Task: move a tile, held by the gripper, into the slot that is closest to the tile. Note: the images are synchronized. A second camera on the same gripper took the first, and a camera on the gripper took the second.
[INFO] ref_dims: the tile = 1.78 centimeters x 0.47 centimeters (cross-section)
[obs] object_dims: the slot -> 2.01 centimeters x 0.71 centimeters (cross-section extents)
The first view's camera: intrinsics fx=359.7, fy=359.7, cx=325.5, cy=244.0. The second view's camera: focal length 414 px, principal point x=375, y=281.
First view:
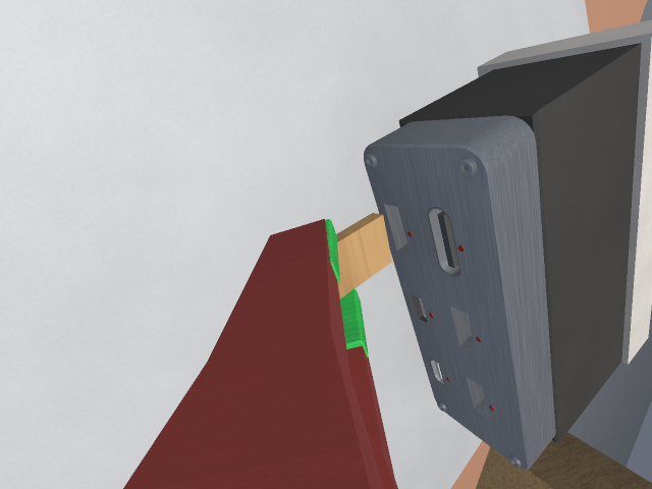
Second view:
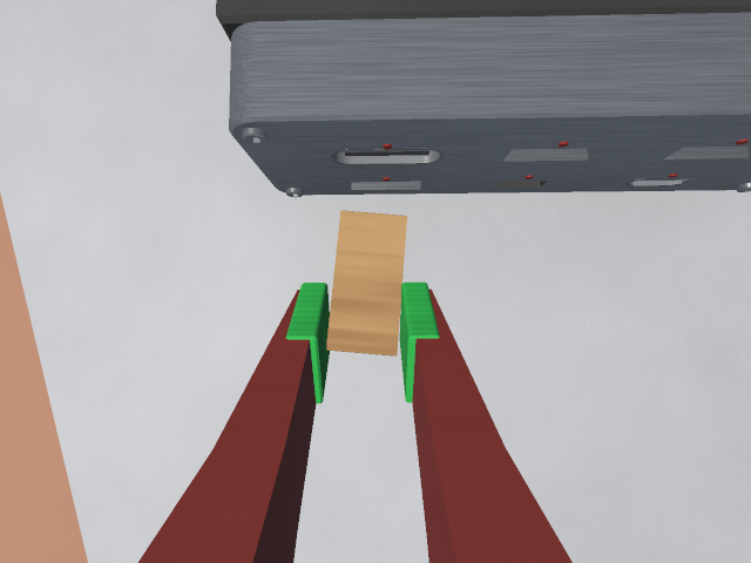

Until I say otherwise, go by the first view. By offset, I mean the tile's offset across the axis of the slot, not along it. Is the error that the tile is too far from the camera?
No

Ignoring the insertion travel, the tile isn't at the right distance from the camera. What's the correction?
Move it farther from the camera.

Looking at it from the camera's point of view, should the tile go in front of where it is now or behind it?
behind

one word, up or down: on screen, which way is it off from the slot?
up

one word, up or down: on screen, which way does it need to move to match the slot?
down

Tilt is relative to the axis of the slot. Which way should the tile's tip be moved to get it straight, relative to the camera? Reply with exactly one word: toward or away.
toward

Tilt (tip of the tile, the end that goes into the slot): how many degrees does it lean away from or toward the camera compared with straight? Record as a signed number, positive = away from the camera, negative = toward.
7°

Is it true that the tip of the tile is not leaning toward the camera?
Yes
